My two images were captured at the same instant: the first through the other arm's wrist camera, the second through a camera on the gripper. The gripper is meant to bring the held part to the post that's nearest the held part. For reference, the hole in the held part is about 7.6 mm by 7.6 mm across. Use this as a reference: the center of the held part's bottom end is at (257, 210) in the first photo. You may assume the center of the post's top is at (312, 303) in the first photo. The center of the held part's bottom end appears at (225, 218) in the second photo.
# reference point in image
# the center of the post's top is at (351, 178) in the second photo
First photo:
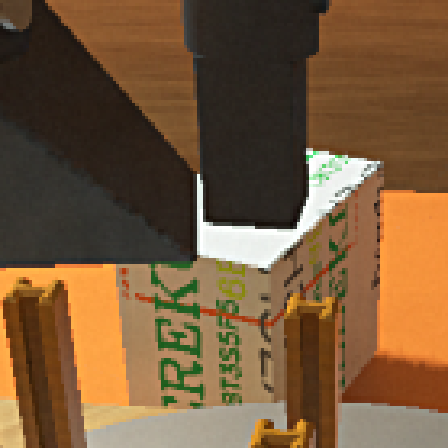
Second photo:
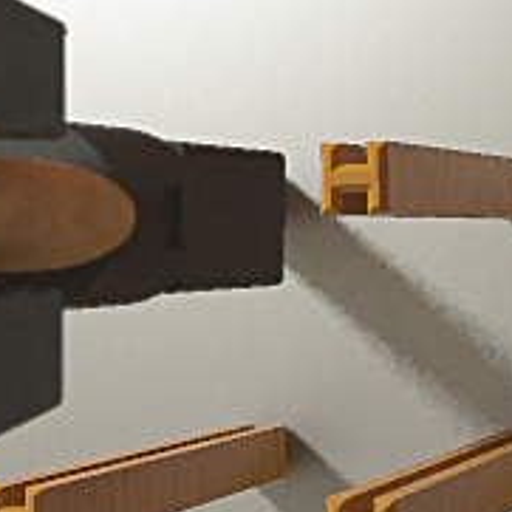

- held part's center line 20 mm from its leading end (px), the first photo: (251, 48)
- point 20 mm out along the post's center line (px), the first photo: (311, 159)
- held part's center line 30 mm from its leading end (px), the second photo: (50, 215)
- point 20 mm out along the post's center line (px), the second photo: (266, 171)
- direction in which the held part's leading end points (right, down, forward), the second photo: [0.35, 0.01, 0.94]
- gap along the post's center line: 14.3 mm
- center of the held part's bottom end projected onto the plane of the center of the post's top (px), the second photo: (288, 218)
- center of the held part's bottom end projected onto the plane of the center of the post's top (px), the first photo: (260, 312)
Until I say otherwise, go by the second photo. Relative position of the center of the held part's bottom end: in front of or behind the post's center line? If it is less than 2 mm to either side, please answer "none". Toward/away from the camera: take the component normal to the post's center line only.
behind
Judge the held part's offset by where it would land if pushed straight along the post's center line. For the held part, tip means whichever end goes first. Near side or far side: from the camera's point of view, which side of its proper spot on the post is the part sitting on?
Far side
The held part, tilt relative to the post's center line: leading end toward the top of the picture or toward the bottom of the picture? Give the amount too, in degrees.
0 deg
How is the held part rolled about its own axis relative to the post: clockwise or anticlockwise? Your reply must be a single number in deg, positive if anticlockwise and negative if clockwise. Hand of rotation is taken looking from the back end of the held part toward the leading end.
-2
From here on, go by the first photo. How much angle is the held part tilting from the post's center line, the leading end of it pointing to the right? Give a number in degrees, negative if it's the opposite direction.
0
